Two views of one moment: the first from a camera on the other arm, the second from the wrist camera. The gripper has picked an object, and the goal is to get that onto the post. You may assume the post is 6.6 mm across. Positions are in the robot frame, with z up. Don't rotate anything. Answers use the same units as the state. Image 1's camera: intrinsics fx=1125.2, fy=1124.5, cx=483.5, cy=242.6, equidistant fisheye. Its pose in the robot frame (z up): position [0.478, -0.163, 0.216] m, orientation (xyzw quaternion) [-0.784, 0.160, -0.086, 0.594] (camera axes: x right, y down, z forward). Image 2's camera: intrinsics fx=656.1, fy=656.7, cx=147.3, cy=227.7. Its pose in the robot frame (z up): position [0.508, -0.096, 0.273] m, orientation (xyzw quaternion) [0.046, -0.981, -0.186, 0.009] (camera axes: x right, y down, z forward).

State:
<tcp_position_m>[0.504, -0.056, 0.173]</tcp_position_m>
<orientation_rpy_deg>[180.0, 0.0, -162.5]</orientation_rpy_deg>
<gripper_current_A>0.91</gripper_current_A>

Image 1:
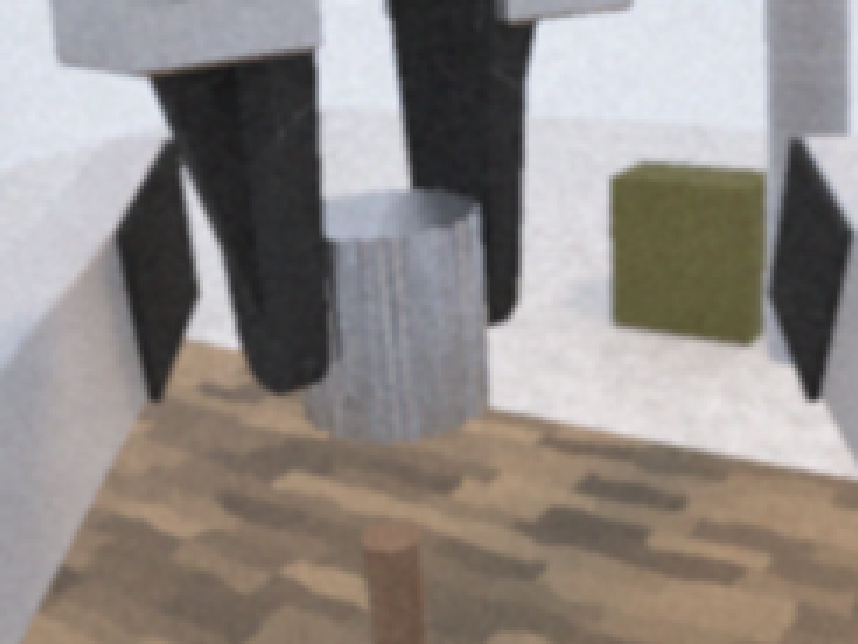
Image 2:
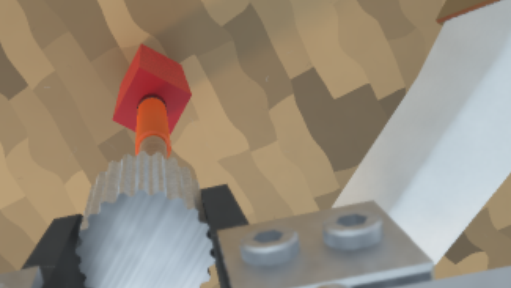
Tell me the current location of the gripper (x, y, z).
[0.504, -0.056, 0.173]
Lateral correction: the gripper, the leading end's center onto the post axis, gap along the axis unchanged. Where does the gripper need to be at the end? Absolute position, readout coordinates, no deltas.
[0.502, -0.054, 0.173]
